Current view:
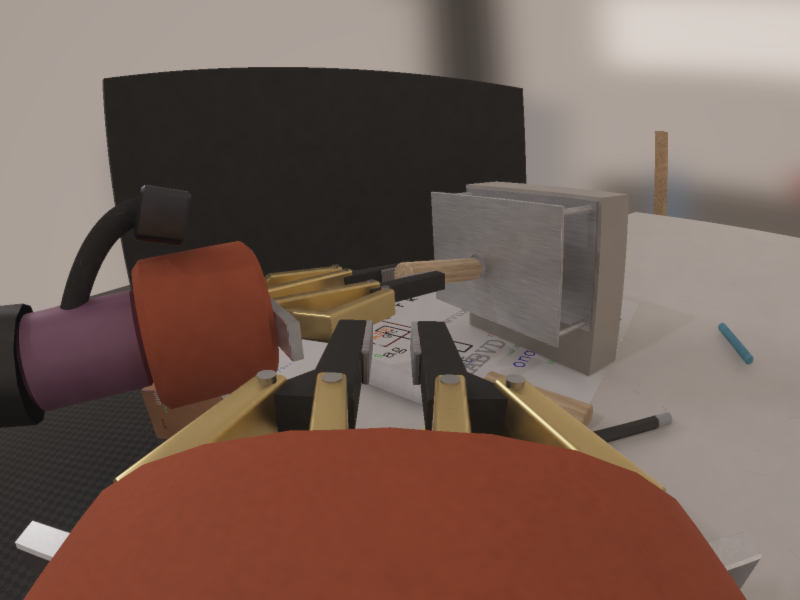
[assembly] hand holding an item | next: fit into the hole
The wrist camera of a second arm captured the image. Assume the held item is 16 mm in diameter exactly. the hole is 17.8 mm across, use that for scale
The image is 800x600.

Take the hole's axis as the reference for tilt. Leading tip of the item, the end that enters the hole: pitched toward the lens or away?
Away

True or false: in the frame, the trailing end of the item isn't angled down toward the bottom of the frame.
True

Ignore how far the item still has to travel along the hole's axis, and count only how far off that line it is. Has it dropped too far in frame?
Yes
